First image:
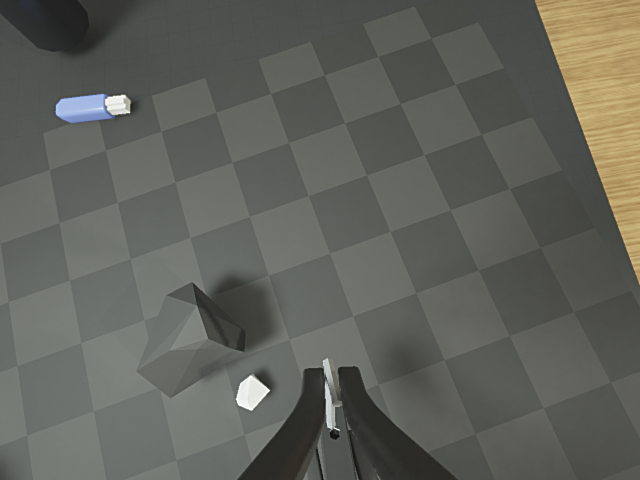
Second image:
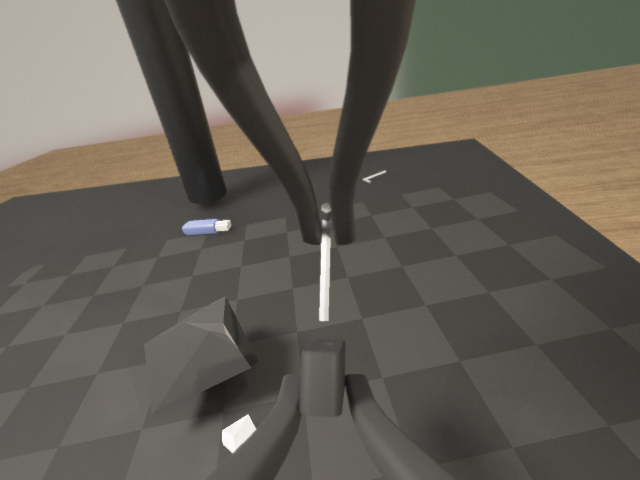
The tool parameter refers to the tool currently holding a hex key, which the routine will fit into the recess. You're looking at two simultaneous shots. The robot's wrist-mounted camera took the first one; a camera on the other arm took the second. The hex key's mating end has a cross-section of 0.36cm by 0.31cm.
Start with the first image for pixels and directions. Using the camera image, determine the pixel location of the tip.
x=330, y=424

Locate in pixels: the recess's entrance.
x=334, y=433

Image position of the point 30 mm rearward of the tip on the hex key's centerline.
x=329, y=379

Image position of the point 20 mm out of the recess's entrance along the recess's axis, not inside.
x=333, y=406

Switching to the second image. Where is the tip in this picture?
x=323, y=321

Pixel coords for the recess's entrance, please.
x=327, y=343

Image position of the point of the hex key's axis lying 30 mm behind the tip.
x=326, y=237

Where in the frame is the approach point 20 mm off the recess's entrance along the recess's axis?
x=328, y=285

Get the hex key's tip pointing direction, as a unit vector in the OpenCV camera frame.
[-0.03, 0.98, -0.19]

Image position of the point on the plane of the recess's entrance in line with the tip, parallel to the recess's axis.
x=323, y=343

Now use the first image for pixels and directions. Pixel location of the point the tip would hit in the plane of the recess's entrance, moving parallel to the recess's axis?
x=331, y=434

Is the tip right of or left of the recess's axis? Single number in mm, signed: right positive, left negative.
-1.4

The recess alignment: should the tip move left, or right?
Right

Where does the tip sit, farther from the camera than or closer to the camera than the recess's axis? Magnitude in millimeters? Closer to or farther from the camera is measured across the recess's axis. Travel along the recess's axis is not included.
Closer, 0.2 mm
